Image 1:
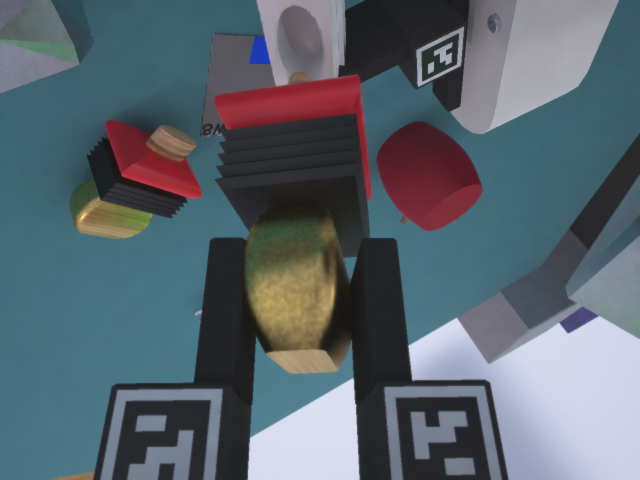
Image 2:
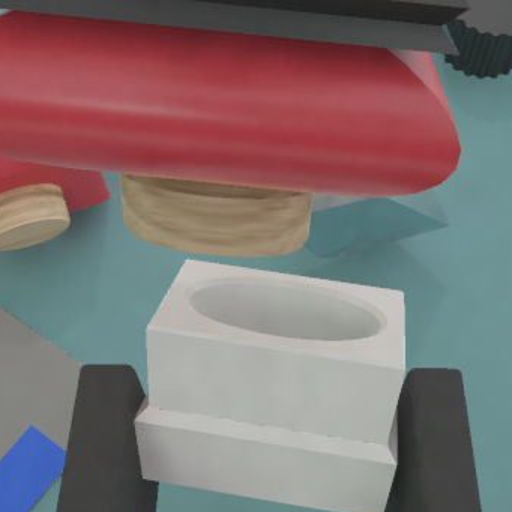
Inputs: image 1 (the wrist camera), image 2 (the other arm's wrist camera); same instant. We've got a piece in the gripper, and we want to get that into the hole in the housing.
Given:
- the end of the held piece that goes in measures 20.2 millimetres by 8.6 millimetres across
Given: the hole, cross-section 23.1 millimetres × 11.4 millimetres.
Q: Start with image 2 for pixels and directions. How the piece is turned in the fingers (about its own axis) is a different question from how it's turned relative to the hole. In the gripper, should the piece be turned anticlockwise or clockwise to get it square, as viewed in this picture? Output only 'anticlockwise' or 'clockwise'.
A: clockwise

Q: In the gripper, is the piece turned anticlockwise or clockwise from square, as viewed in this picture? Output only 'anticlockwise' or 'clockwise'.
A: anticlockwise

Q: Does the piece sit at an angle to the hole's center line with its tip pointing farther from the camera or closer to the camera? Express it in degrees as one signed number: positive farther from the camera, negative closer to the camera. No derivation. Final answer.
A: 5

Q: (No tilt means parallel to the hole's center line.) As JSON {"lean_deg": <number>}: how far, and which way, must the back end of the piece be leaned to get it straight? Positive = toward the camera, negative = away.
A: {"lean_deg": -5}

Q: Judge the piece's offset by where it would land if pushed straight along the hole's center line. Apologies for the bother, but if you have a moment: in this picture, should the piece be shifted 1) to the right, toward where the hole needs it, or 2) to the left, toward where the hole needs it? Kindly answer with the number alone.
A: 1

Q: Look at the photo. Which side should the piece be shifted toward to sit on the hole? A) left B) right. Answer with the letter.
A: B

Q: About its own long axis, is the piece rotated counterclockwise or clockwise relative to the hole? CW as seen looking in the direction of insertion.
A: counterclockwise

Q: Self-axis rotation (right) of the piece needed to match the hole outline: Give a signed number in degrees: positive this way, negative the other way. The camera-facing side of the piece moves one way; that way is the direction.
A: -5
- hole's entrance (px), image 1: (300, 50)
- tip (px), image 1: (305, 100)
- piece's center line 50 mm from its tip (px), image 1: (305, 281)
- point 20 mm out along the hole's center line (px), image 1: (292, 111)
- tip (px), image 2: (216, 235)
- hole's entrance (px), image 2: (285, 306)
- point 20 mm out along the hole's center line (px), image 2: (303, 136)
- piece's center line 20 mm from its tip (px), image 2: (218, 40)
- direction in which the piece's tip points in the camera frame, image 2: [-0.07, 0.75, 0.66]
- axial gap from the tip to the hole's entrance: 8.4 mm
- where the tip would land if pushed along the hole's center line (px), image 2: (214, 300)
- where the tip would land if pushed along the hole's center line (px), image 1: (308, 77)

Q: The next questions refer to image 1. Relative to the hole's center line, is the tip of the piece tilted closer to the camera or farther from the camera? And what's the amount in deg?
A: farther, 1 degree

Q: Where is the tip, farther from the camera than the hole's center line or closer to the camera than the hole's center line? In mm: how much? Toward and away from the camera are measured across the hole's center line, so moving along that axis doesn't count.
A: farther, 7.9 mm

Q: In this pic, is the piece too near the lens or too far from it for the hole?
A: Too far
